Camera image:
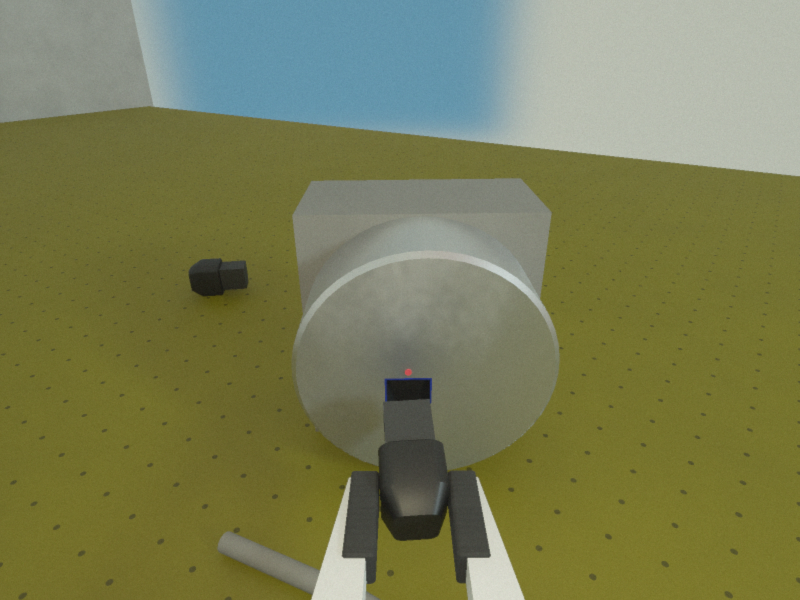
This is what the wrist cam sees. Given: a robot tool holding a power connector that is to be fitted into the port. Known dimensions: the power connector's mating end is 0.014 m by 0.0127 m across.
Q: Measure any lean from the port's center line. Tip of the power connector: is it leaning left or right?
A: Left.
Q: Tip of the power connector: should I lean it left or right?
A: Right.
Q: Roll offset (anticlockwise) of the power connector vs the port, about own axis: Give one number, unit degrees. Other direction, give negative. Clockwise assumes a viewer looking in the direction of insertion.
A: 0
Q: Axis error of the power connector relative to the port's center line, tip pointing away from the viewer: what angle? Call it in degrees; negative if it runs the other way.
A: -15
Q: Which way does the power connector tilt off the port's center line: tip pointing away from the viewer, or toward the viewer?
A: toward
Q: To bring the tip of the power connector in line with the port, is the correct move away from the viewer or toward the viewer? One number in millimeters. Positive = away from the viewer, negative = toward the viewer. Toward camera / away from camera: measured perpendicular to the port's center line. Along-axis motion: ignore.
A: +3.5
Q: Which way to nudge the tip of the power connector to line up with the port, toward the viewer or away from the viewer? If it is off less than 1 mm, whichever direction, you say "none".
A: away
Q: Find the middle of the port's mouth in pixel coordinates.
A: [408, 398]
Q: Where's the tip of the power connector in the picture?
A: [406, 415]
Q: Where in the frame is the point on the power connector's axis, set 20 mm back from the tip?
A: [412, 481]
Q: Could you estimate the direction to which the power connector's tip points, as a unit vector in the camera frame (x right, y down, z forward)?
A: [-0.07, -0.66, 0.74]
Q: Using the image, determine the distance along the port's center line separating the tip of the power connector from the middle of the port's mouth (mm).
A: 11.5
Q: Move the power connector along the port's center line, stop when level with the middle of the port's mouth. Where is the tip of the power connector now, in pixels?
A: [405, 389]
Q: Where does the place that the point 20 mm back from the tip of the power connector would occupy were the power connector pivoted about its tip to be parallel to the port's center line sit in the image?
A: [408, 468]
